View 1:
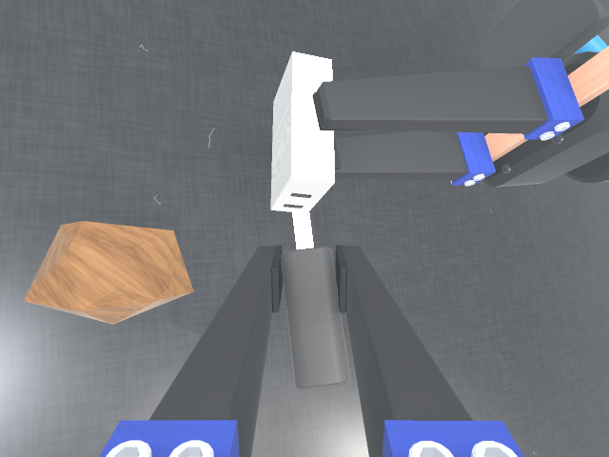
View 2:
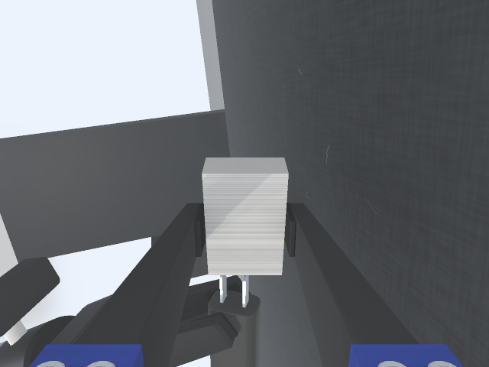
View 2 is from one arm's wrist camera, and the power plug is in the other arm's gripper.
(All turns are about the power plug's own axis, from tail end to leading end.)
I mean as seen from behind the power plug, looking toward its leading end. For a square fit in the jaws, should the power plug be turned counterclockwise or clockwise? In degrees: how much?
0 degrees
